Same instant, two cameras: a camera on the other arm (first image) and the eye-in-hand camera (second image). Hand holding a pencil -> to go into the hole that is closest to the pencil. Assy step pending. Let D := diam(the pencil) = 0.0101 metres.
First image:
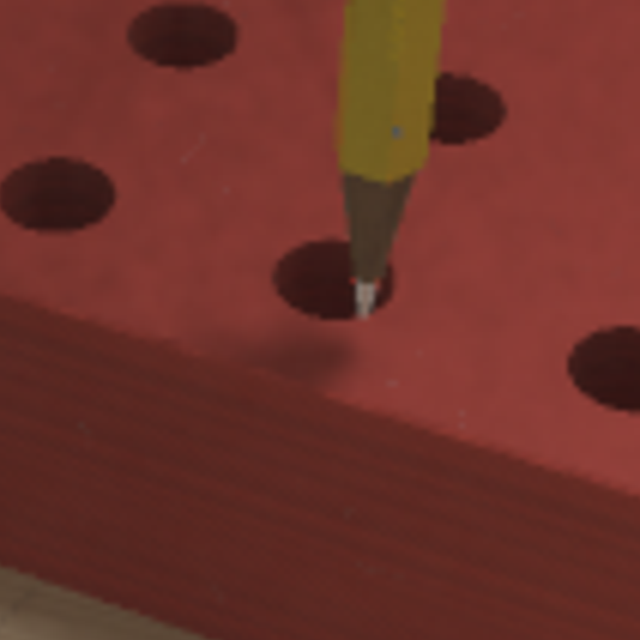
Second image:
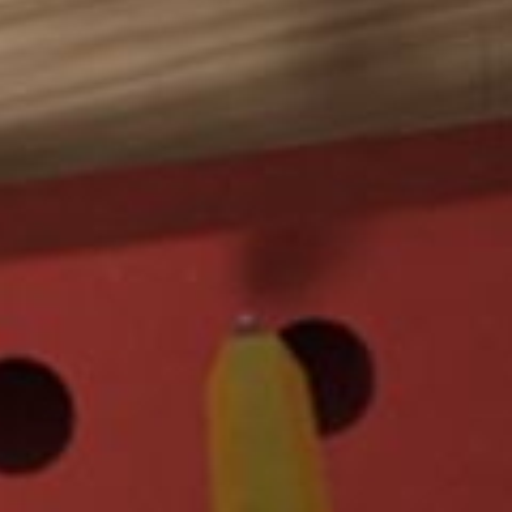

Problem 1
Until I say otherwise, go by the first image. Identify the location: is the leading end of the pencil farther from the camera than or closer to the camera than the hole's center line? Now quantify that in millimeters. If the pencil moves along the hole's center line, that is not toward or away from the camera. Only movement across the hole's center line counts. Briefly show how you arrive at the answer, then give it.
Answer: The first image: leading end at (363, 313), hole at (334, 279)
The second image: leading end at (248, 320), hole at (316, 378)
Let g be the gap along the axis, d the offset away from the first image's camera, and s the offset to the right in the first image
s ≈ 3.5 mm
In the first image it looks -3.5 mm out along the axis: 0.77 g + 0.64 d = -3.5
In the second image it looks -7.9 mm out along the axis: 0.3 g + 0.93 d + 0.21 s = -7.9
Solving: g = 4.3 mm, d = -10.7 mm
Final answer: closer, 10.7 mm
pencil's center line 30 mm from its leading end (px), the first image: (386, 86)
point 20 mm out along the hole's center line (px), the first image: (344, 134)
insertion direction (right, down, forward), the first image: [0.02, 0.68, 0.74]
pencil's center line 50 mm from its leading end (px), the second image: (267, 475)
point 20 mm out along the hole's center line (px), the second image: (330, 435)
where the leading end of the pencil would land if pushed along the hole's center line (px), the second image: (246, 309)
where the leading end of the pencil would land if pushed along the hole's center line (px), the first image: (361, 344)

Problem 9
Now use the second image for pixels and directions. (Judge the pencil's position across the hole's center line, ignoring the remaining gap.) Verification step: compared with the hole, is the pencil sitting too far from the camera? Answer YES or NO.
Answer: NO

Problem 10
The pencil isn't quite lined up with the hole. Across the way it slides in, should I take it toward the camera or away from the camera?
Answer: away

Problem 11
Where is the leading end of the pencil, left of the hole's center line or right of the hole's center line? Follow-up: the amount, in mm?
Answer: left, 6.2 mm

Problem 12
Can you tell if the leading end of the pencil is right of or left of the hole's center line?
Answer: left
